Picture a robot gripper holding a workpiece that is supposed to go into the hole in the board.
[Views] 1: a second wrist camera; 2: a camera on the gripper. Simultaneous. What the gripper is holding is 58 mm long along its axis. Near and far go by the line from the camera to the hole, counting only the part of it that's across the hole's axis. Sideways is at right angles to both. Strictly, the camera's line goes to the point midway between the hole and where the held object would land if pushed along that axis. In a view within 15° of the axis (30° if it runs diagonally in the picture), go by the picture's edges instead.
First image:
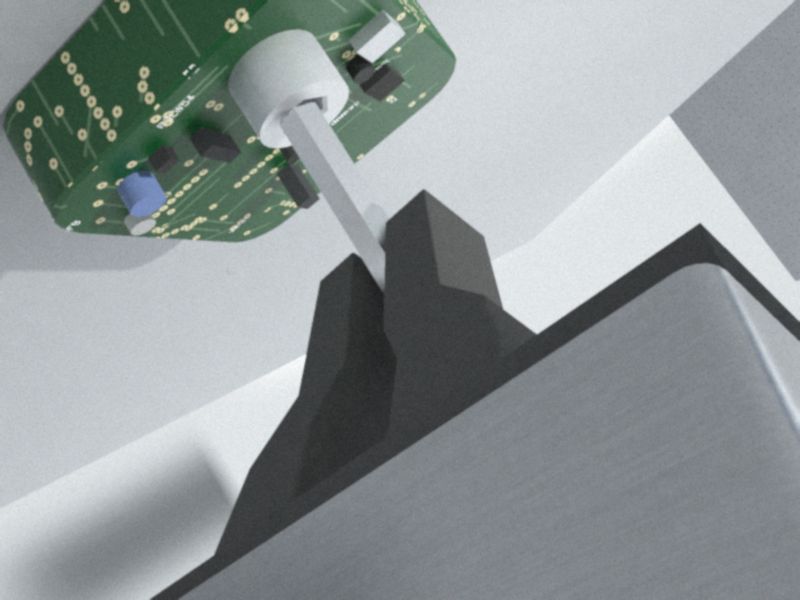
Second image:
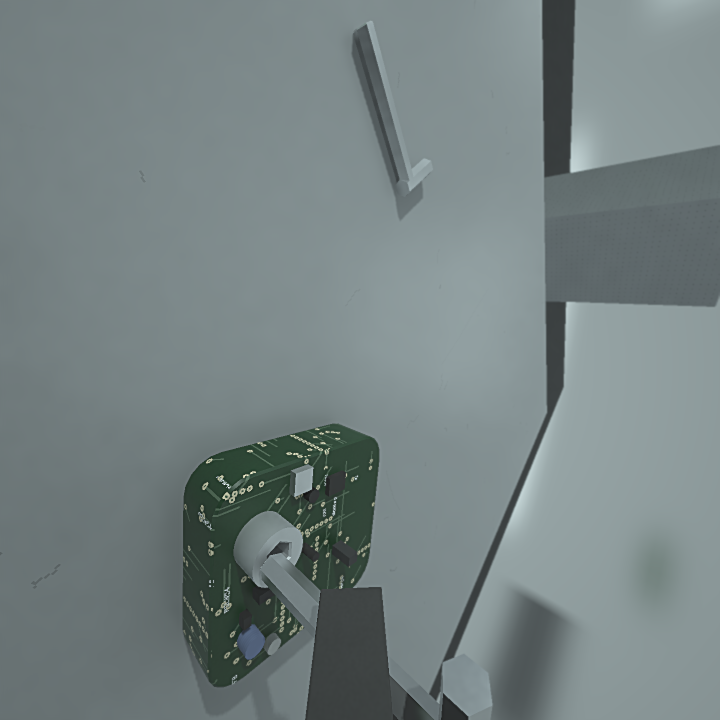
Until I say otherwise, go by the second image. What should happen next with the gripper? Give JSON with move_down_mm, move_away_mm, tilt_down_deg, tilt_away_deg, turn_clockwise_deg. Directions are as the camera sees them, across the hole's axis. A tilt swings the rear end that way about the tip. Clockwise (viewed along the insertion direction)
{"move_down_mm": -2.8, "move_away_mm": 2.1, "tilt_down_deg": -1, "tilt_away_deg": -1, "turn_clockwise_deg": 11}
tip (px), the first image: (298, 115)
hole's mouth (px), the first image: (305, 115)
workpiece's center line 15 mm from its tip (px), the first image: (347, 193)
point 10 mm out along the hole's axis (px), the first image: (337, 164)
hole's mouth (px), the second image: (279, 556)
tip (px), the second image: (270, 565)
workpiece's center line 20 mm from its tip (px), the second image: (319, 616)
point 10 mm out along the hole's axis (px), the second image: (301, 578)
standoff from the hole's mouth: 1.1 mm
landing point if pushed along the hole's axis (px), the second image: (268, 562)
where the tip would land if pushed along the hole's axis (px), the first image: (294, 110)
